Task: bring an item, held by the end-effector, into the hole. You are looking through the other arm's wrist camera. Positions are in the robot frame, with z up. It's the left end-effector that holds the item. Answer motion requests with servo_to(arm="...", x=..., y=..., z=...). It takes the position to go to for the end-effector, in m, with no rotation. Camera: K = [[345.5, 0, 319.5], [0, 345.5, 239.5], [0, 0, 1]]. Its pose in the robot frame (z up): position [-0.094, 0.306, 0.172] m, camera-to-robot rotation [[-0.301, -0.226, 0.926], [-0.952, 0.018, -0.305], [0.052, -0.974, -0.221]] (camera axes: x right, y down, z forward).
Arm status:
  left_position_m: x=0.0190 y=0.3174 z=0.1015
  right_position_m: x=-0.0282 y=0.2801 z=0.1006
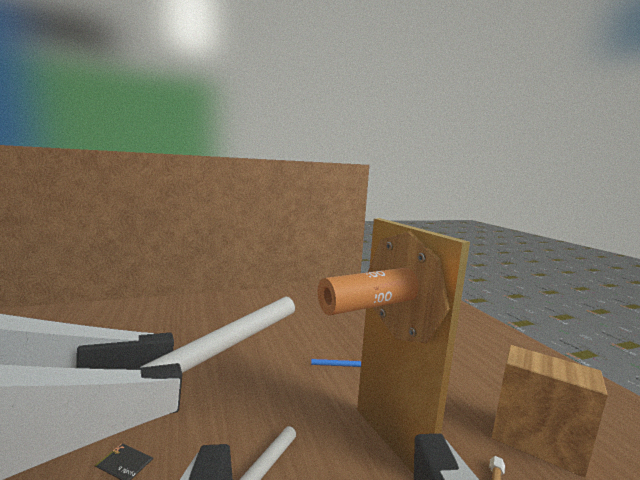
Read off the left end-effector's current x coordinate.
0.0190
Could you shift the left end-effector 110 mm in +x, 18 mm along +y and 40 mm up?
servo_to(arm="left", x=0.1290, y=0.3354, z=0.1415)
